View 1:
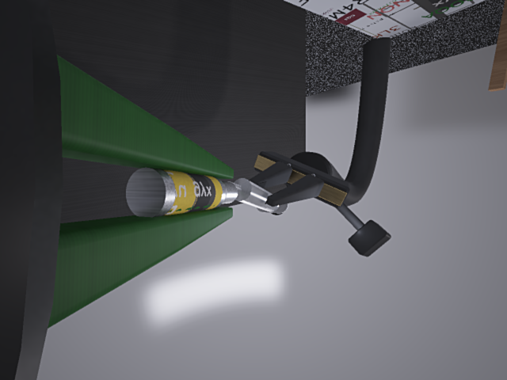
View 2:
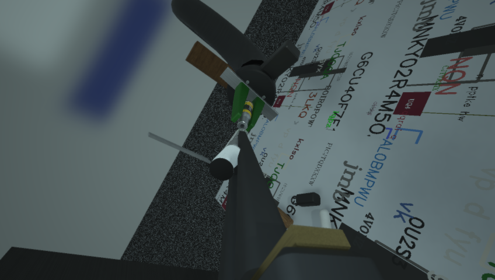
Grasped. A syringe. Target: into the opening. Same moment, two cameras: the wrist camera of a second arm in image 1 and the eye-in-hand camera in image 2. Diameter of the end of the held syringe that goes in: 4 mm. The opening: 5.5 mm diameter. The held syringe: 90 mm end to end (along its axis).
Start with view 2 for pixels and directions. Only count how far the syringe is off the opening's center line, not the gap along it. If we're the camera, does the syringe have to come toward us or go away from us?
toward us

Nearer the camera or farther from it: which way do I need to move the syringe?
Nearer the camera.

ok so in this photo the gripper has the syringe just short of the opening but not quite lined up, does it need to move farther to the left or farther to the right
farther to the left

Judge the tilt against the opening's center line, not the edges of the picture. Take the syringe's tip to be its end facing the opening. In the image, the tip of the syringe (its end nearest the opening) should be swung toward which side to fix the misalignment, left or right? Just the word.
left

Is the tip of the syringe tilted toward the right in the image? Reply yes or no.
yes

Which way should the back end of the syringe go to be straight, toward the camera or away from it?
Away from the camera, by 12°.

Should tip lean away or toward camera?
toward
